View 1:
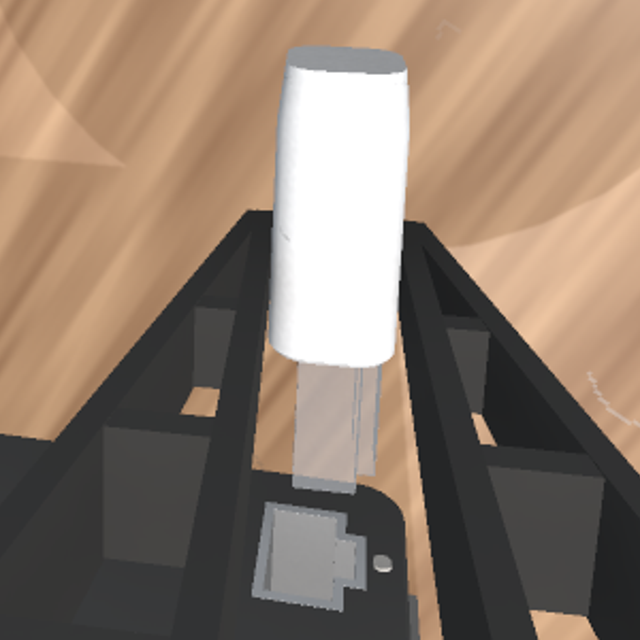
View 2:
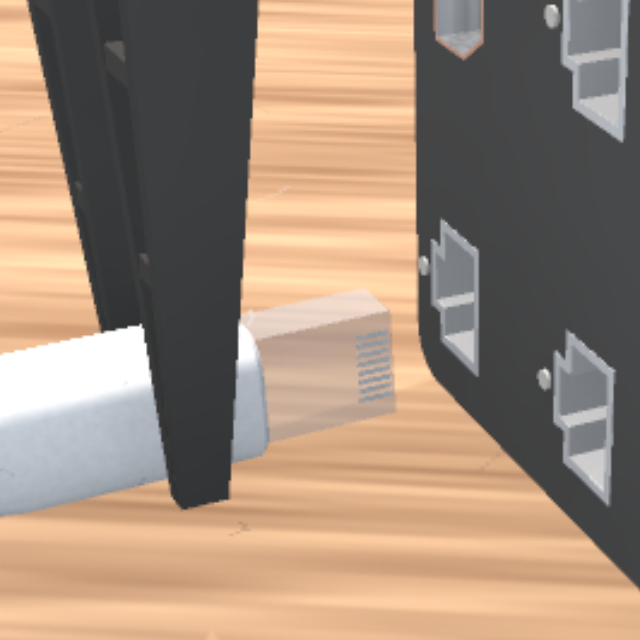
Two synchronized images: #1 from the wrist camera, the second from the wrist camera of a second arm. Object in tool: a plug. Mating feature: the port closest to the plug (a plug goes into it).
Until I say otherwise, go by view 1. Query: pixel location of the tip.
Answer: (323, 458)
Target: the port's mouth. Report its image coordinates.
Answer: (301, 552)
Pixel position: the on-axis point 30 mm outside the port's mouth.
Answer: (314, 297)
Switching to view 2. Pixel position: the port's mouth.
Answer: (459, 297)
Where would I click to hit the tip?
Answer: (381, 349)
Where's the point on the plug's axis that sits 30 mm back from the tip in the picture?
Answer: (102, 413)
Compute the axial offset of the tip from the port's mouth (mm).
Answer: 8 mm
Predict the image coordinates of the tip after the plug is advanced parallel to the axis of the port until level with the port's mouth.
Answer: (452, 334)
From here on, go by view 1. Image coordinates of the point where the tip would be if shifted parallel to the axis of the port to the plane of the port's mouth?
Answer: (320, 522)
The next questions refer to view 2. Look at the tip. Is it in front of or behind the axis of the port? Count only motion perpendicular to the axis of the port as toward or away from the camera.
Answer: Behind
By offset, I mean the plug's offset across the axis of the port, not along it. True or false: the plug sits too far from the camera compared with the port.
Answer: True
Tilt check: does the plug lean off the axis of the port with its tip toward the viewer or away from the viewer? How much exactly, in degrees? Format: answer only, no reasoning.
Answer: Toward, 1°
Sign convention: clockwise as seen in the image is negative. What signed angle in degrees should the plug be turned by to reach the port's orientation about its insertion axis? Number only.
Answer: -3
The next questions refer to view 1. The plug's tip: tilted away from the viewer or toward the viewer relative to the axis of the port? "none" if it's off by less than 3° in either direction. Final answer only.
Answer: none
